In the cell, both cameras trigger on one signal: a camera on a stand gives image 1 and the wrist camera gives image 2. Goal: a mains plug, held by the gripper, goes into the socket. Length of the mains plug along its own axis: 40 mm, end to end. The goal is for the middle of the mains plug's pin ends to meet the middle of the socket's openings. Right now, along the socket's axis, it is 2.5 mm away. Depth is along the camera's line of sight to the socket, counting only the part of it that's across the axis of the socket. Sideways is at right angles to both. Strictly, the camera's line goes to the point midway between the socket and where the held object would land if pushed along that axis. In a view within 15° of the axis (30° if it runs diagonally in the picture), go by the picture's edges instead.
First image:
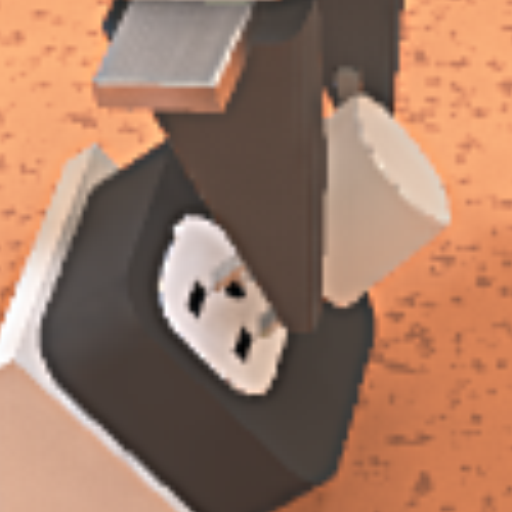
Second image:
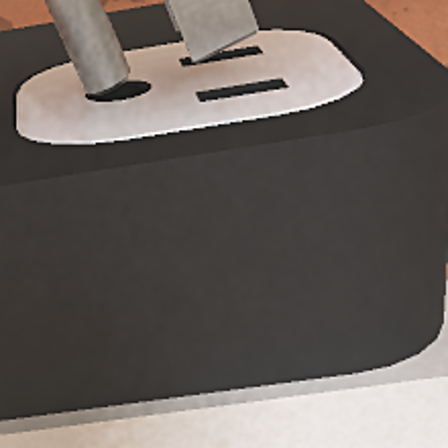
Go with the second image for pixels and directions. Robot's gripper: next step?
Tilt the mains plug's rear end 17.8° right, pivoting on its tip. Move the mains plug 1 mm right. Then slide it straight in.

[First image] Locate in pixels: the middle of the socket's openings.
(225, 304)

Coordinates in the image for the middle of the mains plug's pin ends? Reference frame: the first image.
(235, 293)

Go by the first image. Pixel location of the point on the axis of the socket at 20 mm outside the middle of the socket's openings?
(305, 256)

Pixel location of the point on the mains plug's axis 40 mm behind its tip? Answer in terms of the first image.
(402, 160)

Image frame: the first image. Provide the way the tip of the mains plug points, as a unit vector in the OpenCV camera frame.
[-0.76, 0.58, 0.31]

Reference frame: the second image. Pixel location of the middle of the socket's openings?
(177, 81)

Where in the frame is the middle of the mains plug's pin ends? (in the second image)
(165, 57)

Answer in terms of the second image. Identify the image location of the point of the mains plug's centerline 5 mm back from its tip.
(145, 9)

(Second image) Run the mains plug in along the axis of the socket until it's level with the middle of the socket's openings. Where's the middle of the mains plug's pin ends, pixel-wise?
(167, 83)

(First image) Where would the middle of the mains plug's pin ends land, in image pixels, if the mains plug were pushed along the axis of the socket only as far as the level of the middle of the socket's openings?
(225, 299)

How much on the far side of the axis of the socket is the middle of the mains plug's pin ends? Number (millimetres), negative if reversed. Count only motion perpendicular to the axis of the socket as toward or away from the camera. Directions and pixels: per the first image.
1
